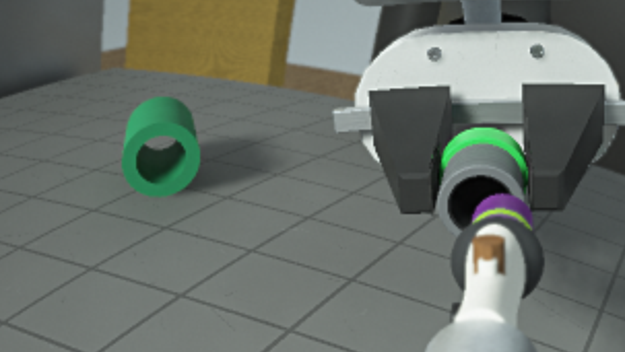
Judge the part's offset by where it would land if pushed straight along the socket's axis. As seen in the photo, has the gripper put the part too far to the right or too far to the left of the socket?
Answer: It has put it too far to the right.
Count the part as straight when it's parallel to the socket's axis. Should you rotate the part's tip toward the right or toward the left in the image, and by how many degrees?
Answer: Toward the left, 2.9°
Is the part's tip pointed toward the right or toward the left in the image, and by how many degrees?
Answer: Toward the right, 2.9°
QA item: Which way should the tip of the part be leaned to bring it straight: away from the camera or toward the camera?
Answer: The tip should be leaned 3.9° toward the camera.
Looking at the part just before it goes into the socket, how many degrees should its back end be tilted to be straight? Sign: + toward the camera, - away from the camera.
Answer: -3.9°
